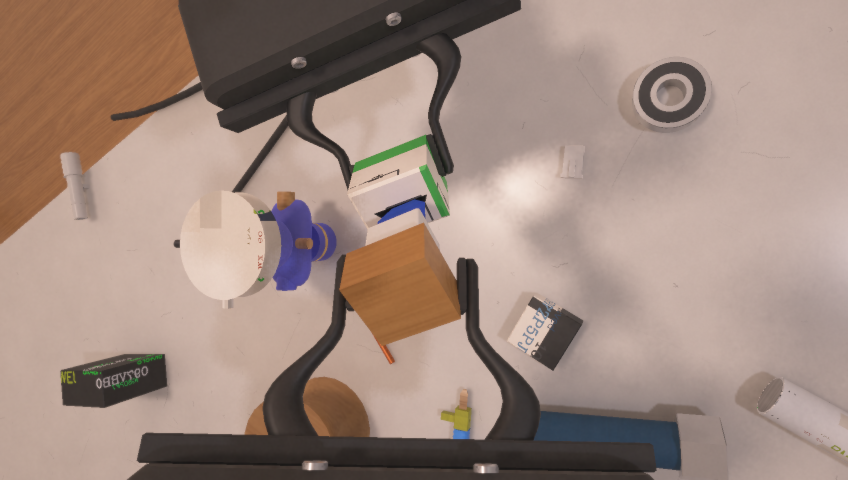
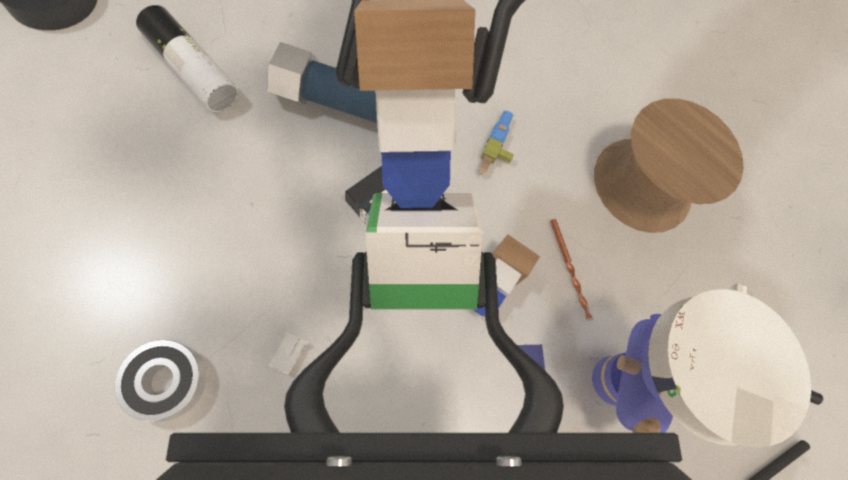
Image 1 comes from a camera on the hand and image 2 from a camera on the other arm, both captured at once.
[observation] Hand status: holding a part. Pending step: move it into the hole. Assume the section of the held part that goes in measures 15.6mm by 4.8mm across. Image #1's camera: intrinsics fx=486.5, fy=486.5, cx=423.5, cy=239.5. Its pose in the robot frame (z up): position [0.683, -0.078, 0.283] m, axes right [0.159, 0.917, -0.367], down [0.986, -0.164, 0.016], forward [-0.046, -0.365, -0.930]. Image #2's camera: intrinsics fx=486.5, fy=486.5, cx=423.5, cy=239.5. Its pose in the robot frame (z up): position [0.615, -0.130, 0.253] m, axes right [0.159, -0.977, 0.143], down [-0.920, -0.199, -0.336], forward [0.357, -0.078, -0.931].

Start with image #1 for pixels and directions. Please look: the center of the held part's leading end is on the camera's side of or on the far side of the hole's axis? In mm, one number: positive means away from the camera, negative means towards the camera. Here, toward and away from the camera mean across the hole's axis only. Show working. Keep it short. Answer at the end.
Image #1: tip at [405, 207], hole at [404, 212]
Image #2: tip at [416, 205], hole at [421, 204]
Let g be the gap along the axis, d the offset away from image #1's camera, and s the offset to the right in image #1
s ≈ 0.2 mm
In image #1 it looks -1.5 mm out along the axis: 0.52 g + 0.85 d = -1.5
In image #2 it looks -0.2 mm out along the axis: 0.89 g + 0.41 d + 0.21 s = -0.2
Solving: g = 0.8 mm, d = -2.2 mm
Final answer: -2.2
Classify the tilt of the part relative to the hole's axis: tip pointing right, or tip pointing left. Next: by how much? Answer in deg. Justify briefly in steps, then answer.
Tip at [405, 207]
30 mm back along its center line: [403, 267]
If it were straight, that would be at [402, 266]
The difference has a component of 1.0 px right
At about 3.87 px/mm, that's 1.0 / 3.87 = 0.3 mm
Its rear end leans asin(0.3 / 30) = 1° that way, so its tip points left
Final answer: 1° left
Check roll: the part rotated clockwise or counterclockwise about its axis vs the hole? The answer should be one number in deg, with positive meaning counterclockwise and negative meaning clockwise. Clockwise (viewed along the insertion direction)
+3
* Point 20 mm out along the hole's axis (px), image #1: [402, 249]
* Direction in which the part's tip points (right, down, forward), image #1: [-0.01, -0.58, 0.82]
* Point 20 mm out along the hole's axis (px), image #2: [421, 125]
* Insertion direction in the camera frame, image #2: [0.00, 0.85, 0.52]
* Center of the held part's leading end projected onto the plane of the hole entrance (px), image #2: [416, 208]
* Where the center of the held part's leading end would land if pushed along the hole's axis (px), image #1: [405, 205]
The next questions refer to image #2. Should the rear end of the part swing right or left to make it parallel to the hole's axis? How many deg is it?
0°
